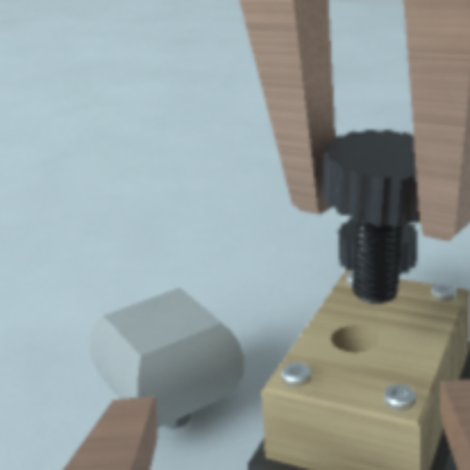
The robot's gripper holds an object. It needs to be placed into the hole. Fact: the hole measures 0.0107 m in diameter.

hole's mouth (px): (354, 338)
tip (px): (375, 291)
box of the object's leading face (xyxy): [352, 279, 397, 305]
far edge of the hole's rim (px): (354, 325)
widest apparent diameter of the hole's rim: 48 px
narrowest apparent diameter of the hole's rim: 27 px
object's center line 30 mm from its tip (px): (384, 162)
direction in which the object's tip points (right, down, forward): [-0.03, 0.94, 0.34]
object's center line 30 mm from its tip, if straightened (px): (372, 158)
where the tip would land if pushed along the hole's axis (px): (375, 351)
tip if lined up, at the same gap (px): (353, 280)
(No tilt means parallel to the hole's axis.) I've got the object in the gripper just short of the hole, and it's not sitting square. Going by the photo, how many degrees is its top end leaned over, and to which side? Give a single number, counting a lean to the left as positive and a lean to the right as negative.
-4°
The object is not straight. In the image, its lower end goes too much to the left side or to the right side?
left
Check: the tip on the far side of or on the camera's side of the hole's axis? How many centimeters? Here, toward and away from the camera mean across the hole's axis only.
camera's side, 0.46 cm
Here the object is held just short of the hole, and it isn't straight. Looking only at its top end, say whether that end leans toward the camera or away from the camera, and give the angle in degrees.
Toward the camera, 4°
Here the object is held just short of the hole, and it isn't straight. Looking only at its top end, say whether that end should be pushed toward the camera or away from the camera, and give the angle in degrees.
Away from the camera, 4°
